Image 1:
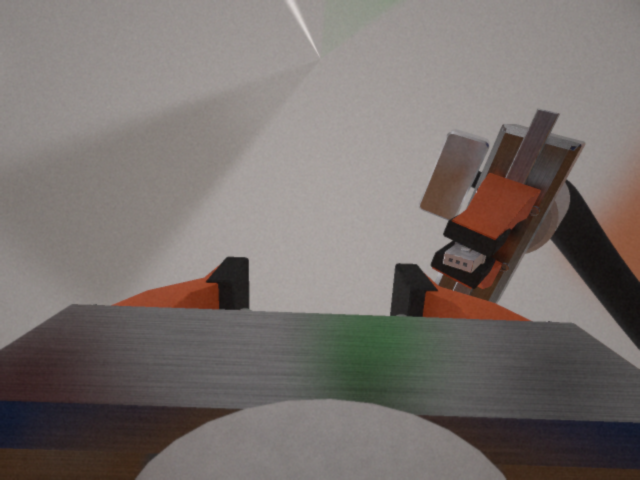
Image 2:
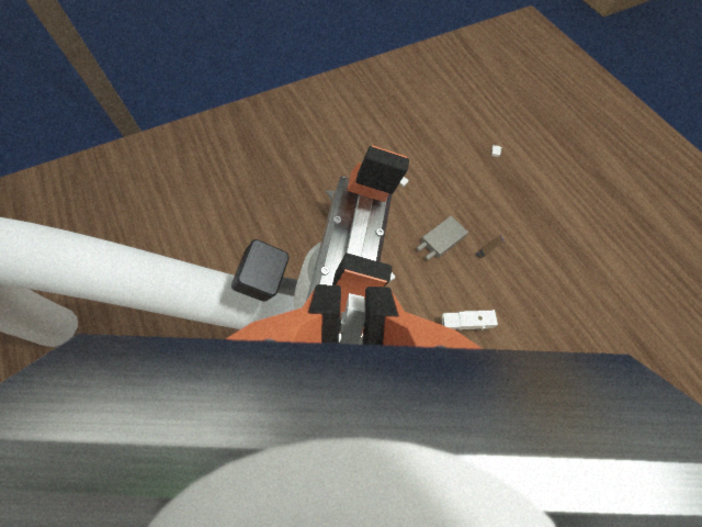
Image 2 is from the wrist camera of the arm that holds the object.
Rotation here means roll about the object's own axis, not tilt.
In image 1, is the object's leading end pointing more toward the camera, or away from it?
Toward
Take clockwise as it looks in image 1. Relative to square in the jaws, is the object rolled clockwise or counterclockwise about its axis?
Counterclockwise
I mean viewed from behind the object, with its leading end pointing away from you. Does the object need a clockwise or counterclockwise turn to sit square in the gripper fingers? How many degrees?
10° counterclockwise
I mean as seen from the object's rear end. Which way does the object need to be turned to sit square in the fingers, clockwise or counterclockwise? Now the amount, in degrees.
10° counterclockwise
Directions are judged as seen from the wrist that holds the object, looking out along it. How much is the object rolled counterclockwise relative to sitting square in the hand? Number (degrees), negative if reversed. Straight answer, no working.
-10
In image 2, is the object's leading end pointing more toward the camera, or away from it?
Away
